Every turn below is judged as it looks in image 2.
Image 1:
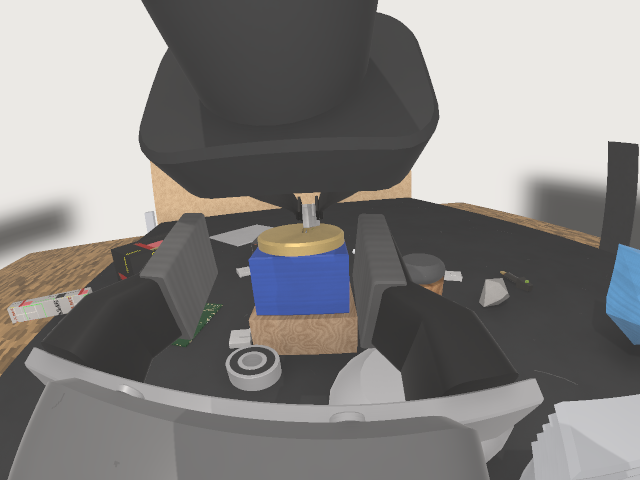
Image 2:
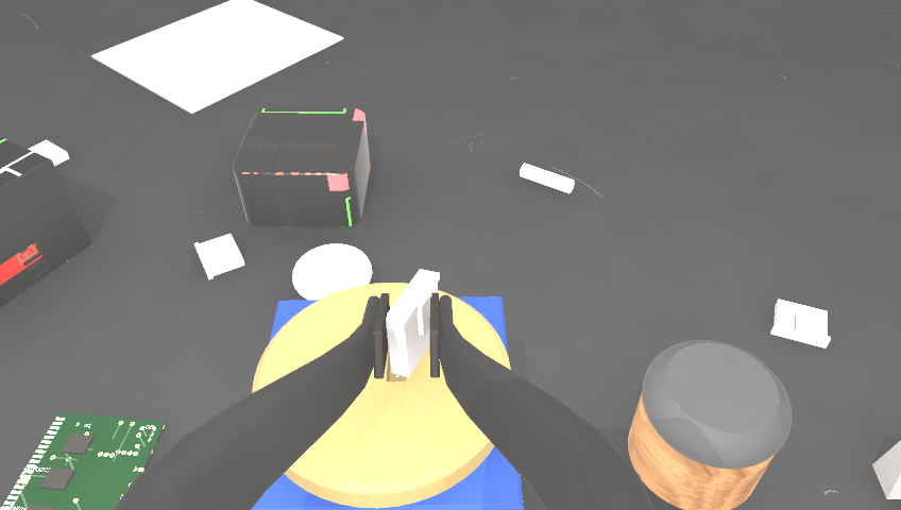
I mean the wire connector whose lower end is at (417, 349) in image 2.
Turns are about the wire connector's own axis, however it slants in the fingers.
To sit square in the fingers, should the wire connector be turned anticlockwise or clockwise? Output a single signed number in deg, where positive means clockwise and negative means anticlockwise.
-23
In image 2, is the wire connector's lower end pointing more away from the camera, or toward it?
away
